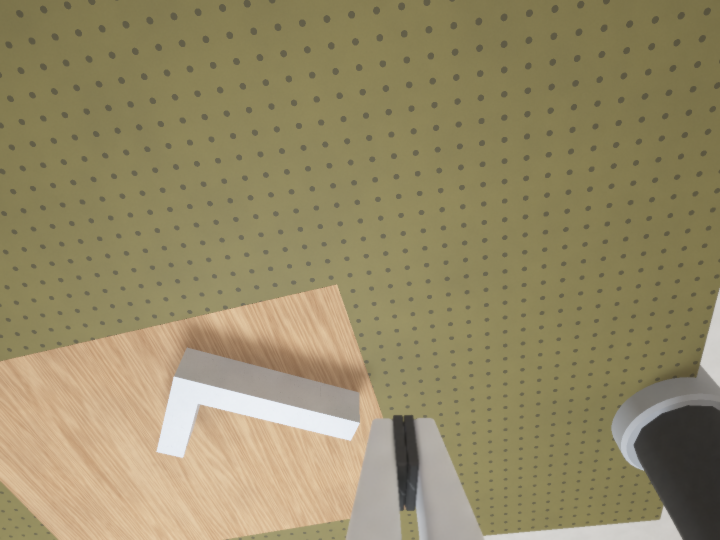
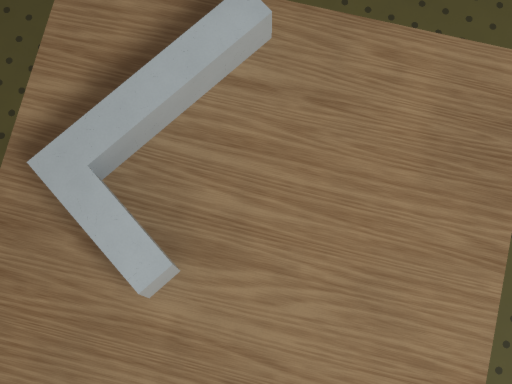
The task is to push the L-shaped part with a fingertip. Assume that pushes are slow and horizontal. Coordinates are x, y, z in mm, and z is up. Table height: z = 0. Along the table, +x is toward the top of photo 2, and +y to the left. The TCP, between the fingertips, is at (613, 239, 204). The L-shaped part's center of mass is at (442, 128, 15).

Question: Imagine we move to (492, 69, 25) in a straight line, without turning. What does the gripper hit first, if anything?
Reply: The L-shaped part
